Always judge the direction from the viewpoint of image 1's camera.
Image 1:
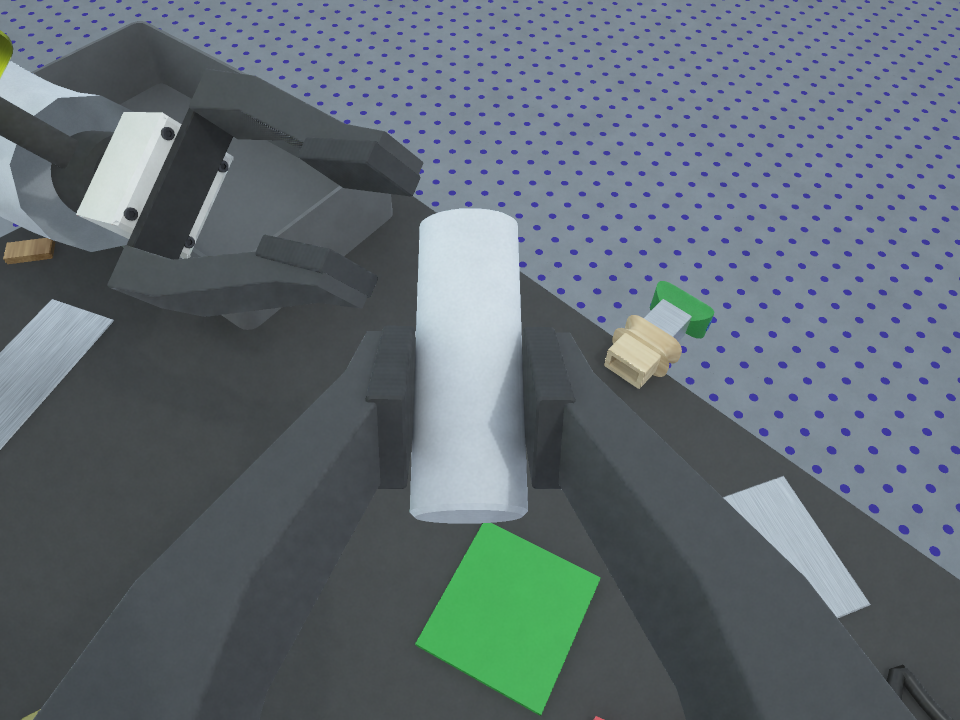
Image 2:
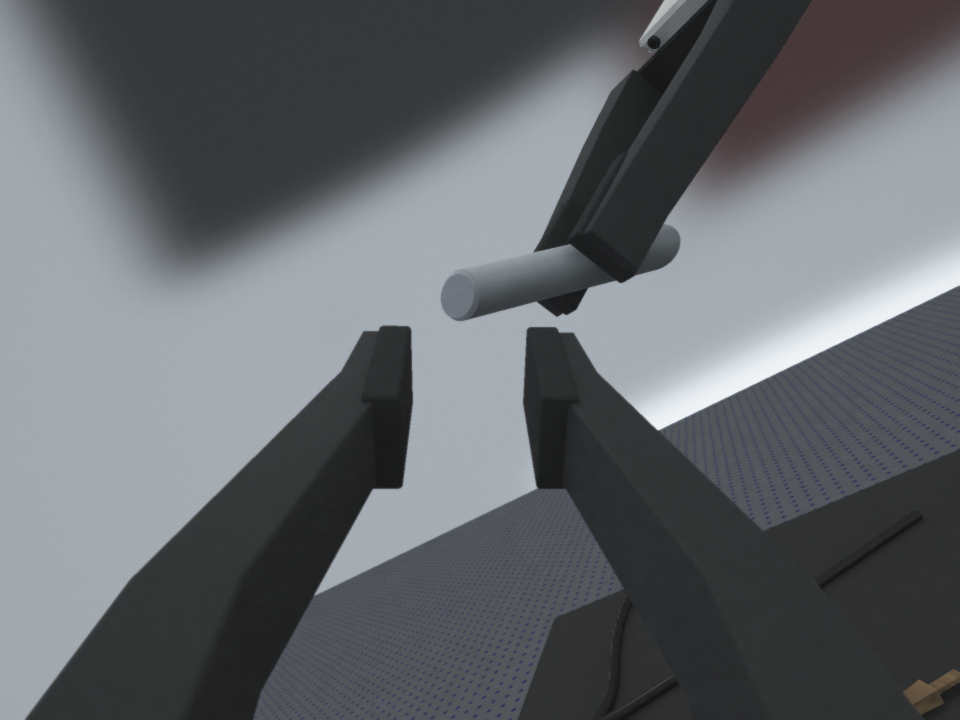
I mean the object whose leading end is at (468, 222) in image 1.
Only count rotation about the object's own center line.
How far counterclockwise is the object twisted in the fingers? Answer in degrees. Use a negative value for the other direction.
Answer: +3
